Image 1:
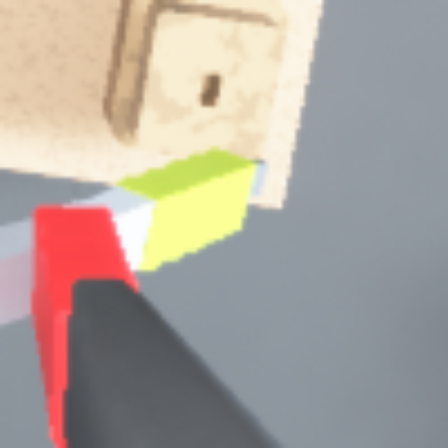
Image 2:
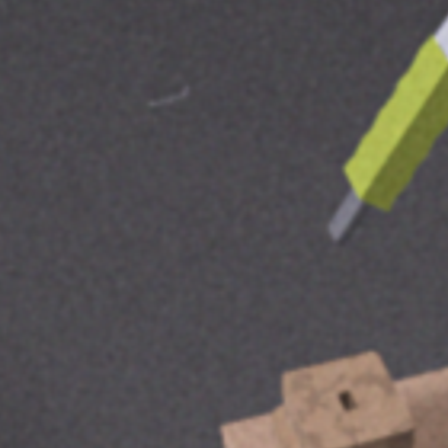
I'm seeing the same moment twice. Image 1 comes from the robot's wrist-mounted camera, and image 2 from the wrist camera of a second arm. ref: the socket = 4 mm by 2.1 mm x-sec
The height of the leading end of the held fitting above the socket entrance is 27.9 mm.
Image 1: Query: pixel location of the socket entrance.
(210, 90)
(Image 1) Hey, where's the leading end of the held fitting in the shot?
(258, 176)
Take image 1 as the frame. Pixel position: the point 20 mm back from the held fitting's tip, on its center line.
(163, 213)
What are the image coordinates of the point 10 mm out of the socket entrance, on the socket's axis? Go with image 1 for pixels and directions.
(225, 112)
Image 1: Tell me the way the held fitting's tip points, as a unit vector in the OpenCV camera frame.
[0.57, -0.06, 0.82]
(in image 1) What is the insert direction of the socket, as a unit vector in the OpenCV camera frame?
[0.00, -0.17, 0.98]
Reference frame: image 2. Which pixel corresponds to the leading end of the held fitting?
(336, 235)
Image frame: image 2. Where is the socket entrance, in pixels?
(347, 400)
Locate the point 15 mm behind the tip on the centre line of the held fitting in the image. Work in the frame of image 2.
(400, 138)
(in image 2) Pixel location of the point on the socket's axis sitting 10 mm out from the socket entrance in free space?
(346, 348)
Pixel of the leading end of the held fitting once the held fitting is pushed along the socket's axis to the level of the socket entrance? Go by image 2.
(341, 393)
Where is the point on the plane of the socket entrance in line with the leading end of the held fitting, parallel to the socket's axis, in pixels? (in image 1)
(211, 104)
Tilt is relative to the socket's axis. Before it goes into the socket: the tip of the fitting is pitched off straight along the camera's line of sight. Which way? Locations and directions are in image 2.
Toward the lens
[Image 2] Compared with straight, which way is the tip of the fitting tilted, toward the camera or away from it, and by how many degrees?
Toward the camera, 12°
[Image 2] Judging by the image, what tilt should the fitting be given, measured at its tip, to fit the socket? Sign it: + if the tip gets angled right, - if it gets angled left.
33°
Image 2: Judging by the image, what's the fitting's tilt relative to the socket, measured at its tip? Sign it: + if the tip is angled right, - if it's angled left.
-33°
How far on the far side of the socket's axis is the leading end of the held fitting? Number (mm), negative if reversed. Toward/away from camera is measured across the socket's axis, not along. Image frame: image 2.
+1
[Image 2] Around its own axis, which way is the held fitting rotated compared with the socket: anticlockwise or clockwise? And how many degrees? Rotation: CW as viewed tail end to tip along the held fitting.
Hard to tell from this view: probably between 17° clockwise and 17° anticlockwise. I'd look again from closer, or from another side.
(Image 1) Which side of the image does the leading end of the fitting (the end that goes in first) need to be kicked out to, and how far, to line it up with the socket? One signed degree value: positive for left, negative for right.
34°
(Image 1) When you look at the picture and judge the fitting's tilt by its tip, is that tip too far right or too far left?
The tip is too far right.
